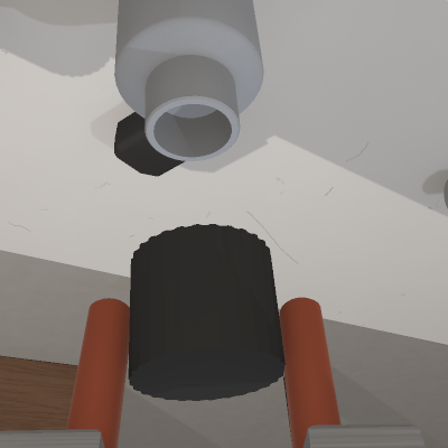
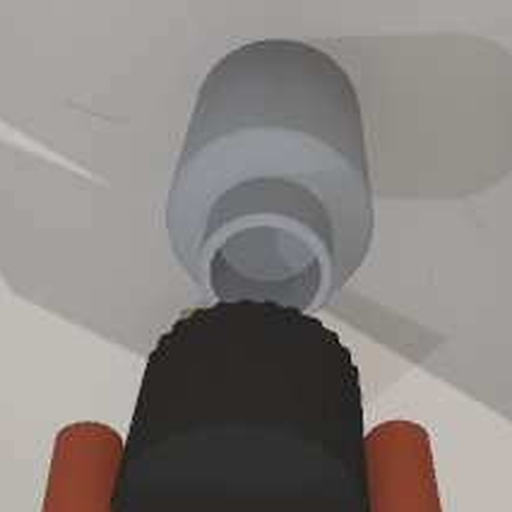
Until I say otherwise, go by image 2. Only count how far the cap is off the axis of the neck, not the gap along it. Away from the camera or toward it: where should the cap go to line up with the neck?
Away from it
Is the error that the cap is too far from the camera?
No
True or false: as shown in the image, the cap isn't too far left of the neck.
False
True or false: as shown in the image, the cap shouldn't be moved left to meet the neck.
True
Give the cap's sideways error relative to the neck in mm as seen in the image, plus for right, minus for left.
-0.6 mm
